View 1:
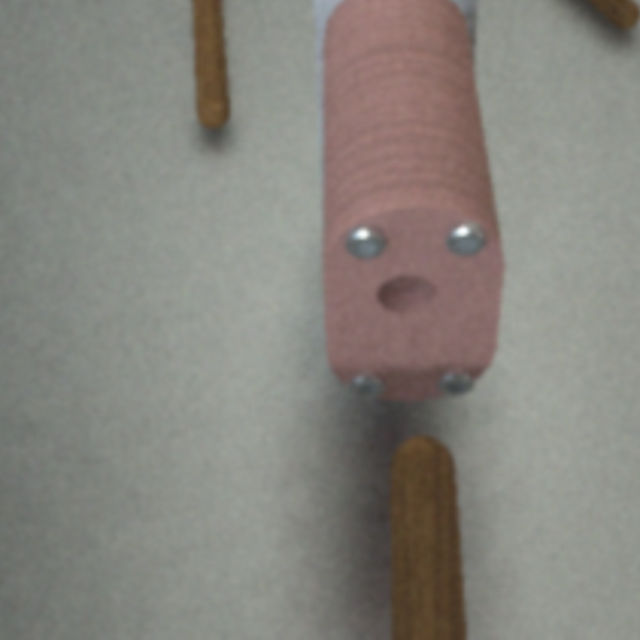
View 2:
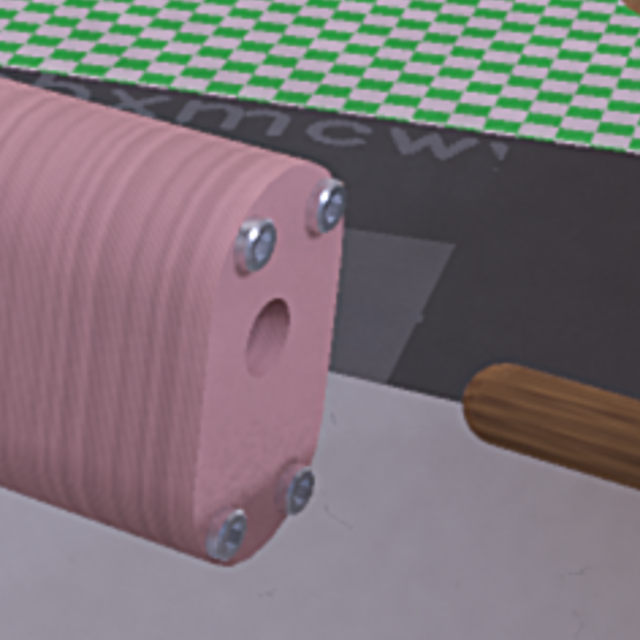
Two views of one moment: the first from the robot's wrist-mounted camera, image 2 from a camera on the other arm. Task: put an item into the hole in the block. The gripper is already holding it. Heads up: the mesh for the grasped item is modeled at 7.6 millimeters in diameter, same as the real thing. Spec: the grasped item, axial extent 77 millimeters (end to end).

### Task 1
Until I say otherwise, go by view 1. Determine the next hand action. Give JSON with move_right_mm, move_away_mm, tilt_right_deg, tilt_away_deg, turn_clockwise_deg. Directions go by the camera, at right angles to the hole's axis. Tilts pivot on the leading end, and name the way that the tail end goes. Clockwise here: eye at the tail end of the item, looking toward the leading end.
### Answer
{"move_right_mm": -0.5, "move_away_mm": 0.3, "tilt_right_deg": 2, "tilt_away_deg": 2, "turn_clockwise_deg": 0}
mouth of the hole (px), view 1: [406, 294]
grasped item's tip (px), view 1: [421, 441]
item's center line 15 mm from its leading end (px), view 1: [427, 573]
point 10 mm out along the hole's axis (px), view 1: [411, 361]
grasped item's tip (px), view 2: [468, 394]
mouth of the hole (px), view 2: [267, 338]
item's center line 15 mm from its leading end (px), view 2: [620, 439]
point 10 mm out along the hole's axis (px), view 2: [361, 367]
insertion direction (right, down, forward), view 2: [-0.75, -0.30, 0.59]
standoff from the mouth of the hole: 20.7 mm
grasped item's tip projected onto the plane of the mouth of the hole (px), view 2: [271, 333]
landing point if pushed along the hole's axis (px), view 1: [410, 293]
